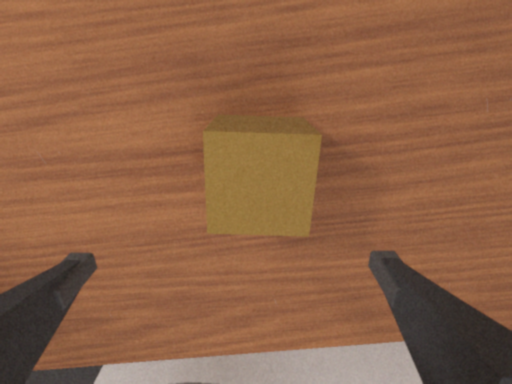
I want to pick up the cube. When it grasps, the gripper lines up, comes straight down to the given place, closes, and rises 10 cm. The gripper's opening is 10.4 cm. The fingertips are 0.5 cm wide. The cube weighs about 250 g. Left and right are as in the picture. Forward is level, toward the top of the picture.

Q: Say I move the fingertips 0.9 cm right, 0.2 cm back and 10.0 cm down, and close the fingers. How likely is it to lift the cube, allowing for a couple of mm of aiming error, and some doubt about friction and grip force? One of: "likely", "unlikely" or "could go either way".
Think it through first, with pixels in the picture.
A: Open fingertips: (183, 175) and (328, 174)
Their height above the table: 2.9 cm
Way in: clear.
The fingers overlap it by 3.6 cm from their tips.
Width at the pads: 6.4 cm
Once gripped, the pads press on it head-on.
Weight: about 250 g
Center of mass: (259, 170), 0.5 cm horizontally from the middle of where it's gripped
The pads can hold that.
Answer: likely

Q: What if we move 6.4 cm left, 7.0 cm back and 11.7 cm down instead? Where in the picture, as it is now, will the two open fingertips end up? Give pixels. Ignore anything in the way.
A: (113, 242) and (232, 241)

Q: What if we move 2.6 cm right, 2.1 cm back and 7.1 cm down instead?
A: (202, 218) and (363, 216)

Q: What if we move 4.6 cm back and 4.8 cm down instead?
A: (155, 273) and (326, 271)

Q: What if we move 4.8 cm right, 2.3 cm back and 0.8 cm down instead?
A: (227, 291) and (464, 290)

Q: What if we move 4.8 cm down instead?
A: (143, 204) and (335, 203)
